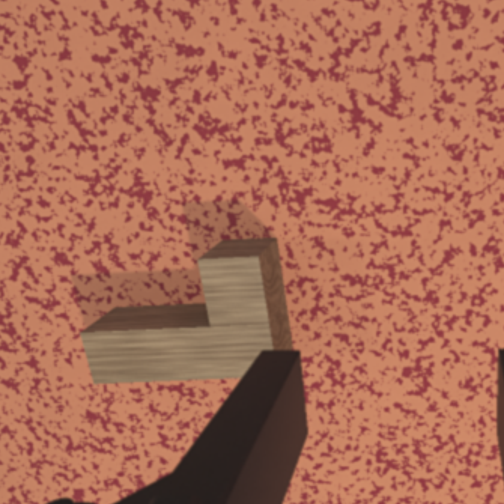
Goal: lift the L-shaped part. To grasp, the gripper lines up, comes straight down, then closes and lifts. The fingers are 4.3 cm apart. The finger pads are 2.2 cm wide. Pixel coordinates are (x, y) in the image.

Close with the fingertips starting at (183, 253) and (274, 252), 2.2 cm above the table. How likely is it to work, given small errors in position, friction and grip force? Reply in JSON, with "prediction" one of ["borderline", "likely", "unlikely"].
{"prediction": "likely"}
